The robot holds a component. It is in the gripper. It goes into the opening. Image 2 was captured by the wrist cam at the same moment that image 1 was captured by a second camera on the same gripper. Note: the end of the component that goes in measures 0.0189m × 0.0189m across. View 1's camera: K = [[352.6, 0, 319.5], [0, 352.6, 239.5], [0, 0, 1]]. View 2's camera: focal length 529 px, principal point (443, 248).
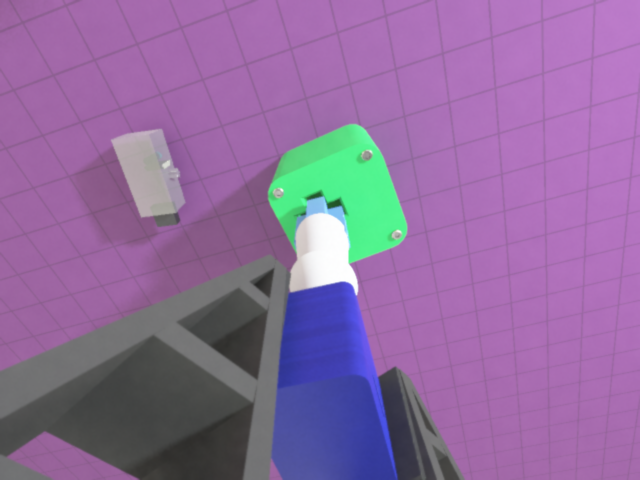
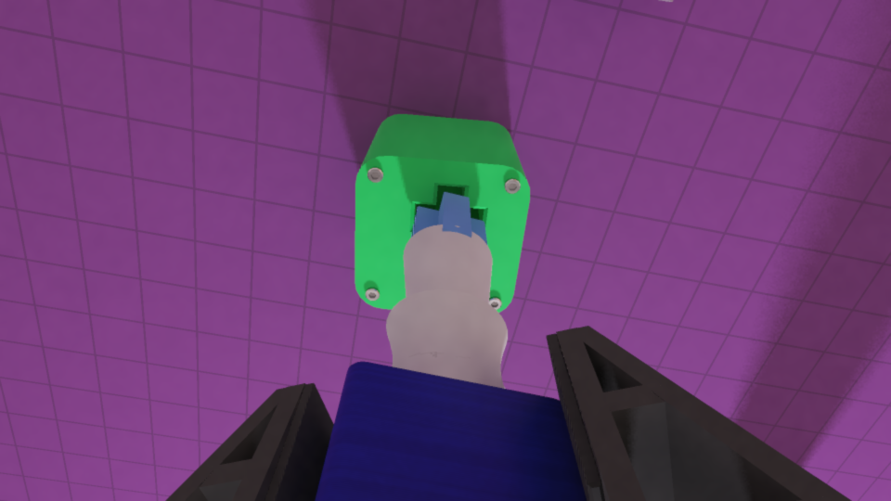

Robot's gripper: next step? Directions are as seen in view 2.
Roll the component 9° anticlockwise, as seen from its rear end. Then push it straight in.

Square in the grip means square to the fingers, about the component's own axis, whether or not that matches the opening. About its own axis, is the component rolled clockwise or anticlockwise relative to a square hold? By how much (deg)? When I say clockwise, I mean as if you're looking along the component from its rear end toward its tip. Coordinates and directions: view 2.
Clockwise, 28°

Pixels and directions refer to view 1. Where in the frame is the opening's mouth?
(321, 215)

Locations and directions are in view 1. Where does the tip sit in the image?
(321, 218)

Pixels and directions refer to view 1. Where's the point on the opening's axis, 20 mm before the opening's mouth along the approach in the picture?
(321, 236)

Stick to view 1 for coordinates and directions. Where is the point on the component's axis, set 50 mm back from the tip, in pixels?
(323, 286)

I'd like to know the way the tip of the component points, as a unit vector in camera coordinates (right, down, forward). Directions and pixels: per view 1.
[-0.01, -0.45, 0.89]

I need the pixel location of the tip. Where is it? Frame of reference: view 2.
(448, 224)

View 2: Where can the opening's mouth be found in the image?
(448, 219)

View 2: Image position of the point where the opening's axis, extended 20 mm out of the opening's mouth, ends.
(448, 252)

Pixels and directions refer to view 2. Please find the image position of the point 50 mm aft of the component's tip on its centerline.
(447, 332)

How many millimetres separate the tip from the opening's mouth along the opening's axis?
2.9 mm

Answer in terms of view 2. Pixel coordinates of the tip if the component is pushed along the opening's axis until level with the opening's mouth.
(448, 219)

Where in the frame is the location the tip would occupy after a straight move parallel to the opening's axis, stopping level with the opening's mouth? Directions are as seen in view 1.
(321, 215)
